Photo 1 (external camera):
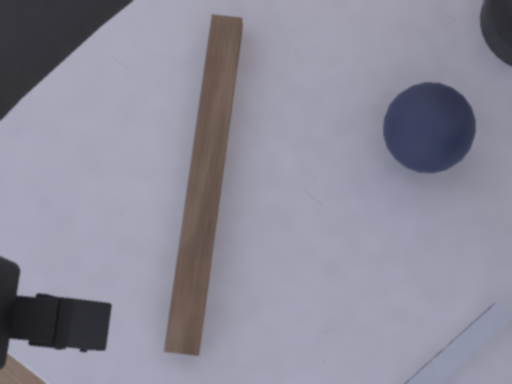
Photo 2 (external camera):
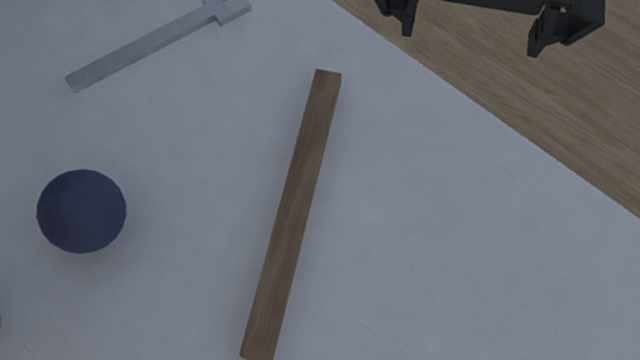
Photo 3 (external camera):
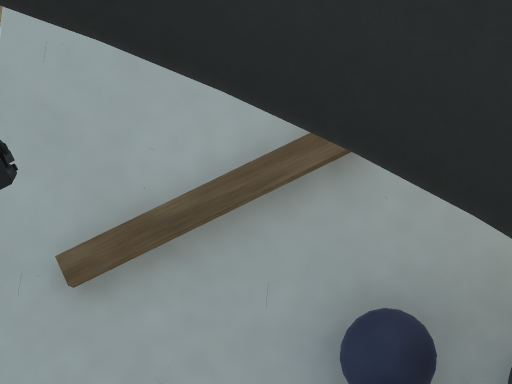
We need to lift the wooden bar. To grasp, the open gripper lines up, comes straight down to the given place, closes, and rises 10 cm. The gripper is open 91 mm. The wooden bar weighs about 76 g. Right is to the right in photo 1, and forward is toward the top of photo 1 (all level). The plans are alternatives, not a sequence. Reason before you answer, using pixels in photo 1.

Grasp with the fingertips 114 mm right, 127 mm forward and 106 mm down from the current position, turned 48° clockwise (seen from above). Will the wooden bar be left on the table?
Open fingertips: (155, 122) and (222, 211)
Their height above the table: 8 mm
Way in: a finger hits the wooden bar at (210, 217).
Answer: Yes.

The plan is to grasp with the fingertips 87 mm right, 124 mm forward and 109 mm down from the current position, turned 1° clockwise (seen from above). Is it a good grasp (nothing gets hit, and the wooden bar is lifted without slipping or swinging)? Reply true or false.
Open fingertips: (98, 164) and (211, 177)
Their height above the table: 6 mm
Way in: a finger hits the wooden bar at (212, 159).
Answer: false

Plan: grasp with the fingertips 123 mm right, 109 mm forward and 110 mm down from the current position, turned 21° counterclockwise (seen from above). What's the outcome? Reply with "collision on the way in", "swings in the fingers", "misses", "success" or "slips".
Open fingertips: (144, 203) and (254, 173)
Their height above the table: 4 mm
Way in: clear.
The fingers overlap it by 14 mm from their tips.
Width at the pads: 35 mm
Once gripped, the pads press on it head-on.
Weight: about 76 g
Center of mass: (205, 179), 5 mm horizontally from the middle of where it's gripped
The pads can hold that.
Answer: success
